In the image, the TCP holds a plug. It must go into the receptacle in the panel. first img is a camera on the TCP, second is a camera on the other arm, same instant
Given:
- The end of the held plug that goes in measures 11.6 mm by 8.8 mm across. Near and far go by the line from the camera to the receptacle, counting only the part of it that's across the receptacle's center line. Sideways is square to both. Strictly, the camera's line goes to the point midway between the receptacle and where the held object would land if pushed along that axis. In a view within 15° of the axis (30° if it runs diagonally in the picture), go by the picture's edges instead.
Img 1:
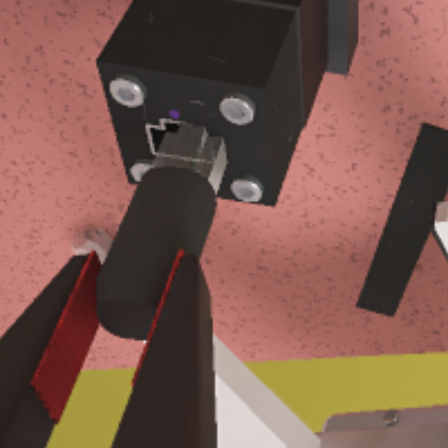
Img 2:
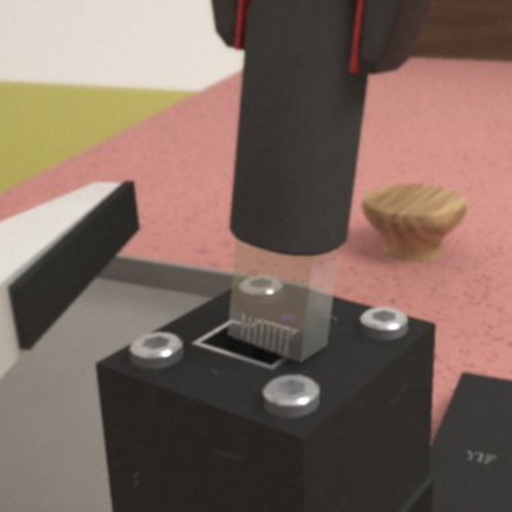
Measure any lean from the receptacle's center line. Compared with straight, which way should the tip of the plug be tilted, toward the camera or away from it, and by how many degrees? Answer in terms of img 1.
Toward the camera, 7°

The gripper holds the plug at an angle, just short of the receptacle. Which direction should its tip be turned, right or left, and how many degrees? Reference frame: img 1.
Right, 2 degrees

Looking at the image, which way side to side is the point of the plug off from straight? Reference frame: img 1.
Left

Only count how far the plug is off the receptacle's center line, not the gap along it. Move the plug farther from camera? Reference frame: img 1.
Yes

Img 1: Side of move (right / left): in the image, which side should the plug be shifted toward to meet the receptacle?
Left
